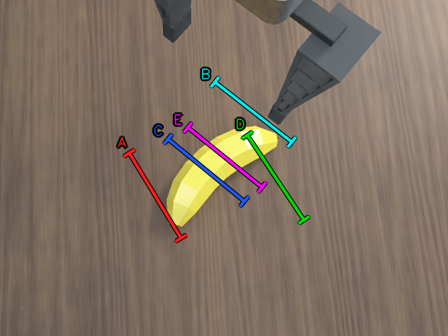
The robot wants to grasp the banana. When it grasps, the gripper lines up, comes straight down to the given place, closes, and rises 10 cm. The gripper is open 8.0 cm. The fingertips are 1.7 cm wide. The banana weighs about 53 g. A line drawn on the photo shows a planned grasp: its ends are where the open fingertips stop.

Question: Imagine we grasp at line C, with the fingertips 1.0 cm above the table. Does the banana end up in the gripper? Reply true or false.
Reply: true
